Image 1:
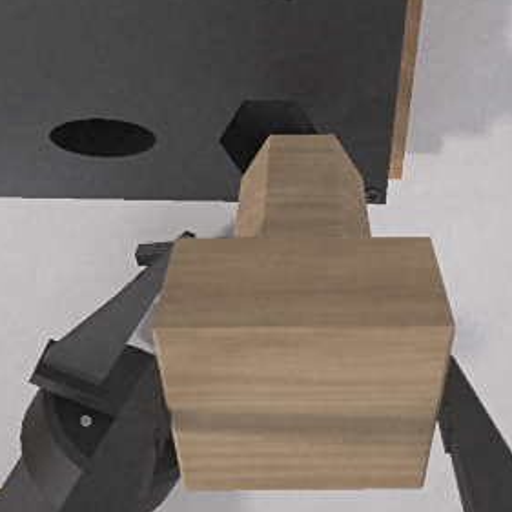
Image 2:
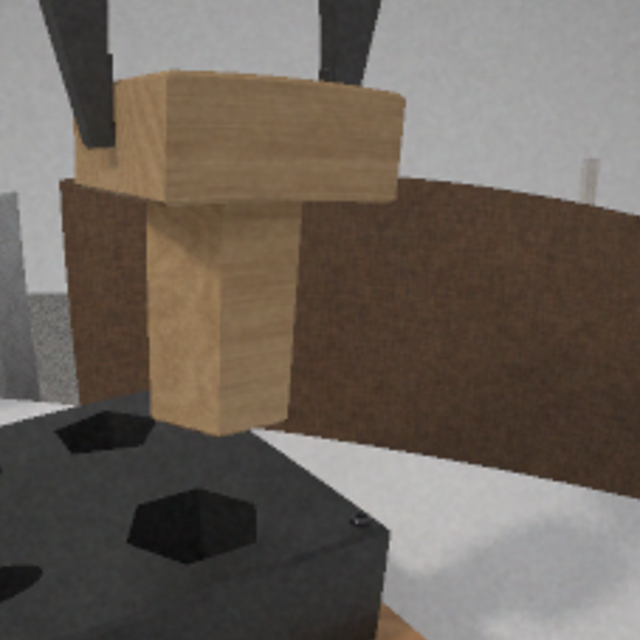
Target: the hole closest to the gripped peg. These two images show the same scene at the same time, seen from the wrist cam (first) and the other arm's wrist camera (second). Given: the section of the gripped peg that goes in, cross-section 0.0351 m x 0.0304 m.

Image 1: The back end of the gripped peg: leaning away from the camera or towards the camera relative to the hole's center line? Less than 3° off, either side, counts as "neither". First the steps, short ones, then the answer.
If it were straight, the gripped peg would be seen about 33° from end-on
It's seen about 37° from end-on
Its back end leans 37 - 33 = 4° away from the camera, so its leading end points towards the camera
Answer: away
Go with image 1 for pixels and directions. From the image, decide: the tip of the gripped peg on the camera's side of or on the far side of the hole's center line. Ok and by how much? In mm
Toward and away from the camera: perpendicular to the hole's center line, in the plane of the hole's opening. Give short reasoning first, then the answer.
Image 1: leading end at [302, 175], hole at [271, 141]
Image 2: leading end at [220, 406], hole at [193, 522]
Let g be the gap along the axis, d the offset away from image 1's camera, and s the offset to the right in image 1
s ≈ 10.3 mm
In image 1 it looks 9.1 mm out along the axis: 0.5 g + 0.87 d - 0.05 s = 9.1
In image 2 it looks 27.1 mm out along the axis: 0.85 g - 0.49 d + 0.2 s = 27.1
Solving: g = 26.9 mm, d = -4.4 mm
Answer: camera's side, 4.4 mm
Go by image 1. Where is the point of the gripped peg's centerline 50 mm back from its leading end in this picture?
[303, 315]
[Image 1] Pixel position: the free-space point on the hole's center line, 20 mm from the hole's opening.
[267, 174]
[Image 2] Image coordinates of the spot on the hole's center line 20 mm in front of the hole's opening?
[188, 448]
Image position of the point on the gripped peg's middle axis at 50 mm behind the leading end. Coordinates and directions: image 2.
[225, 192]
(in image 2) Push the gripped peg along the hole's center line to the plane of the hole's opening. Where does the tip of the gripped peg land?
[222, 504]
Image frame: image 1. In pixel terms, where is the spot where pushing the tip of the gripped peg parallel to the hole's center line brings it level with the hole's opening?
[302, 131]
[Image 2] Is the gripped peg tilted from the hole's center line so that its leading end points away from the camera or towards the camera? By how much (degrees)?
away, 3°
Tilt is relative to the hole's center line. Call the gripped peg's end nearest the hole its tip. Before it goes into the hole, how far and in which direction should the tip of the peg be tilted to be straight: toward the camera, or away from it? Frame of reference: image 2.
3° toward the camera
